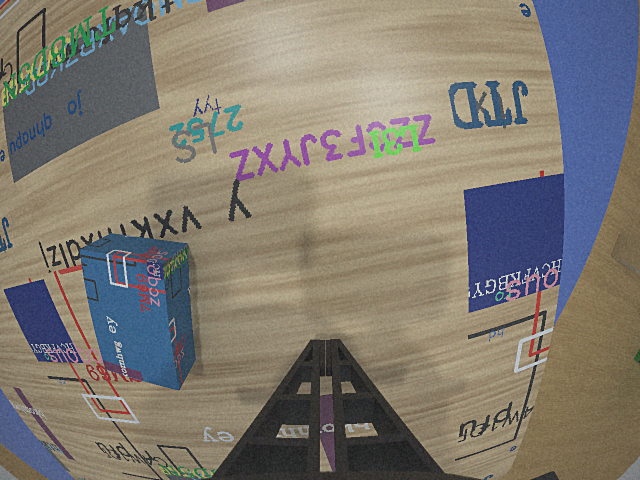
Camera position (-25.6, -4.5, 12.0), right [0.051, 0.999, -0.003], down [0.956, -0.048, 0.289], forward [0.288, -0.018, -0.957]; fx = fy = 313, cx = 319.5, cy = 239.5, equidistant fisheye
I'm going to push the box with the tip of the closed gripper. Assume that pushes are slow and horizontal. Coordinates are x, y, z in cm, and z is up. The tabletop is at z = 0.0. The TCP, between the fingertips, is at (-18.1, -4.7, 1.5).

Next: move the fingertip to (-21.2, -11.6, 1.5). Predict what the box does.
It slides, and turns counterclockwise by about 25° (seen from above).

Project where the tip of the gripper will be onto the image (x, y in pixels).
(153, 277)

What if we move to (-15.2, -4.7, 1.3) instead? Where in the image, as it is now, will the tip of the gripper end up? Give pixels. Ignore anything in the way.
(327, 389)

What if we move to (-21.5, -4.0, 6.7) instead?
(357, 353)
